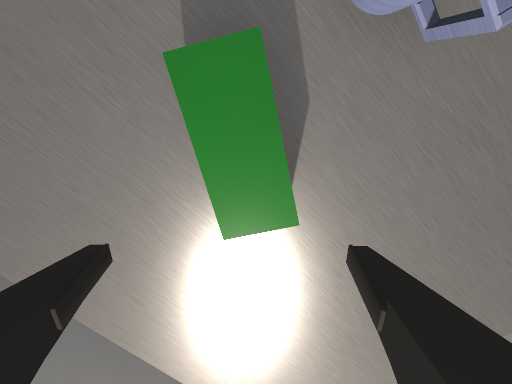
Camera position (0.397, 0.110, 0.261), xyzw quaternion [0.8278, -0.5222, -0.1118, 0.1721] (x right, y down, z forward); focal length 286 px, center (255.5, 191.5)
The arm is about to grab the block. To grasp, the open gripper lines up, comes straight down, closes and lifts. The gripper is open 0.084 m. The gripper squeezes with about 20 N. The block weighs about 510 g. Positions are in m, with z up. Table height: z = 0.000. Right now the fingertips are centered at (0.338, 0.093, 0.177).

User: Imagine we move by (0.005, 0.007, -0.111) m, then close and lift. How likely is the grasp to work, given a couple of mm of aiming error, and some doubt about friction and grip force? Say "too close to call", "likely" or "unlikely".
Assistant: too close to call
